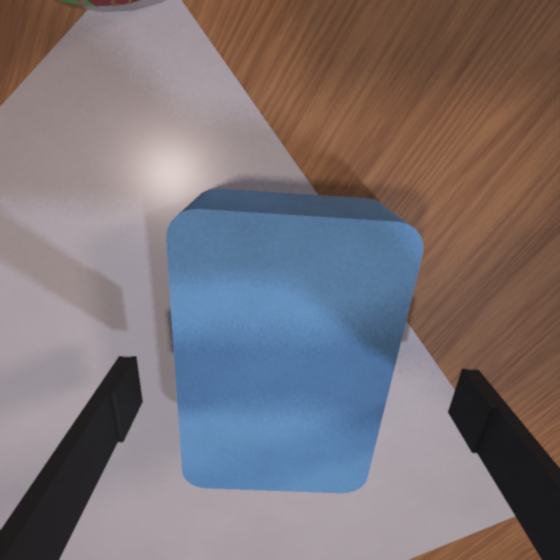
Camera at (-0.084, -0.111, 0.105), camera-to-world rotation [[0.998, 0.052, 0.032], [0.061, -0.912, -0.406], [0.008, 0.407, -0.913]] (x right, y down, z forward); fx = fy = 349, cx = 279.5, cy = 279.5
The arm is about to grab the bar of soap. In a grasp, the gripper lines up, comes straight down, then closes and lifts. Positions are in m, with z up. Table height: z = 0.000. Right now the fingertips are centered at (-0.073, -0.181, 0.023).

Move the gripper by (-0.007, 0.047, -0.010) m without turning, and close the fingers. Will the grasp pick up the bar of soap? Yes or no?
Yes

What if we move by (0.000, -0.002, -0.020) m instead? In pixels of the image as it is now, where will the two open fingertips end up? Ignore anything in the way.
(161, 346) and (426, 356)

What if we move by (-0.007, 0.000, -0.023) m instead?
(142, 335) and (404, 345)
